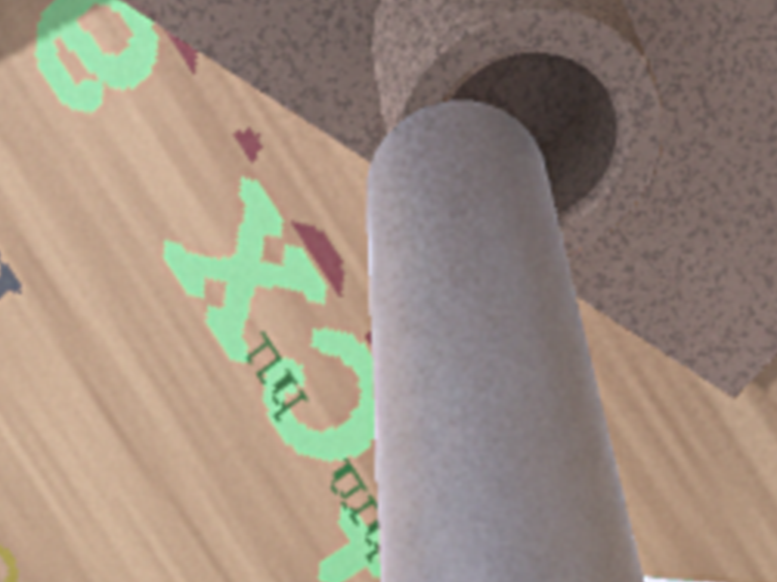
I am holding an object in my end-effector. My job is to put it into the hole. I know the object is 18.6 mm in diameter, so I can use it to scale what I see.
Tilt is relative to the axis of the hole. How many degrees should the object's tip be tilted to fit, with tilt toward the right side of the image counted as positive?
-2°

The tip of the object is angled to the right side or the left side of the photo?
It is angled to the right side.

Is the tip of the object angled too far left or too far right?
Too far right

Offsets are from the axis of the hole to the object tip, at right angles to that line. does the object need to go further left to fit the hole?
no

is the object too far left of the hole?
yes

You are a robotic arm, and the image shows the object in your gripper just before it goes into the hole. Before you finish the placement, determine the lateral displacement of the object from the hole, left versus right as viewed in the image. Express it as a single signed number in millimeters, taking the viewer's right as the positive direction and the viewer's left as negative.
-8 mm

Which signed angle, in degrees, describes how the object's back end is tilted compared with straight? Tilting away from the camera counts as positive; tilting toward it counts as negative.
-7°

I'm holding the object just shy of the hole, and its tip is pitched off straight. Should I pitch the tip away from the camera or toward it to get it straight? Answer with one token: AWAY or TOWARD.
TOWARD

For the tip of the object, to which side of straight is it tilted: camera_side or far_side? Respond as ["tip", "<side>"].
["tip", "far_side"]
